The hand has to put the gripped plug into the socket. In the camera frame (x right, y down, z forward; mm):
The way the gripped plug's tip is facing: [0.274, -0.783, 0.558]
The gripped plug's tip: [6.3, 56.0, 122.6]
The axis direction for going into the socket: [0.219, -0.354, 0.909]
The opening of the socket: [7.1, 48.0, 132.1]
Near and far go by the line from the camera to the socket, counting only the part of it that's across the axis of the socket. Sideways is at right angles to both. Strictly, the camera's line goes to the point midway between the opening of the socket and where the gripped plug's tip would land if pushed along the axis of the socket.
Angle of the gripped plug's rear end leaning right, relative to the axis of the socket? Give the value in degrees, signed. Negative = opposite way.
0

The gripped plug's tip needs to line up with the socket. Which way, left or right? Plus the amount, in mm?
2.4 mm left

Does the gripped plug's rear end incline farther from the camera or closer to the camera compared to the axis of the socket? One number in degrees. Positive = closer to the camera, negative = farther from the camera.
-32

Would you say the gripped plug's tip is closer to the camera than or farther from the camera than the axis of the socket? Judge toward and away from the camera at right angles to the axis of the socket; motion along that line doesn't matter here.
farther
